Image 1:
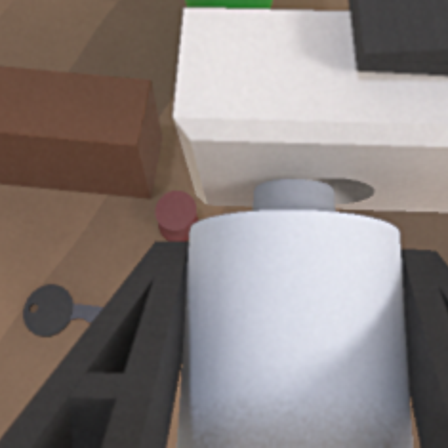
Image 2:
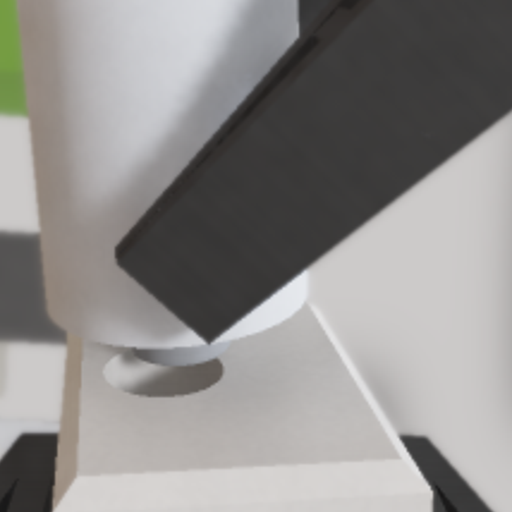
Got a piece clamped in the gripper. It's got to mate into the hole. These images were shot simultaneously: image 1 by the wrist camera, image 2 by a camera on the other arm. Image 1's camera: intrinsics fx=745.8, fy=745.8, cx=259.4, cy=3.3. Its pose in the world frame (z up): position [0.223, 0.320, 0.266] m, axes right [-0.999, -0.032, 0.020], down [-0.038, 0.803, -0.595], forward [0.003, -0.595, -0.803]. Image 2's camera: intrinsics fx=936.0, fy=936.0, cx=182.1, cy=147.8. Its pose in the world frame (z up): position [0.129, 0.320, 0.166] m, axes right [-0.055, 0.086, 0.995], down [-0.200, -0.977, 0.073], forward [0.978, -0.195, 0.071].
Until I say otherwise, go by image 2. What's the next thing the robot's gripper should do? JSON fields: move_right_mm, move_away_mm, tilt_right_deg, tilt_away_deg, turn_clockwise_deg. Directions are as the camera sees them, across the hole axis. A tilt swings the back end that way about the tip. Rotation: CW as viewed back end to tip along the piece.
{"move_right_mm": -1.7, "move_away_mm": -5.0, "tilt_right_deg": 3, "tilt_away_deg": 1, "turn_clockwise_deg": 0}
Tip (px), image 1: [293, 189]
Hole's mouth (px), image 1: [330, 191]
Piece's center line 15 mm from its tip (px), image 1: [293, 314]
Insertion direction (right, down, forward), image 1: [0.03, -0.86, 0.52]
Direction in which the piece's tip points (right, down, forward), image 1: [0.02, -0.88, 0.47]
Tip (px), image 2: [180, 344]
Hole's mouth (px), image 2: [163, 369]
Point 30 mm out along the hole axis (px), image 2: [159, 58]
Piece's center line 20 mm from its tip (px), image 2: [167, 152]
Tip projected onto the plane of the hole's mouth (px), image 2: [180, 348]
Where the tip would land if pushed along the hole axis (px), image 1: [293, 186]
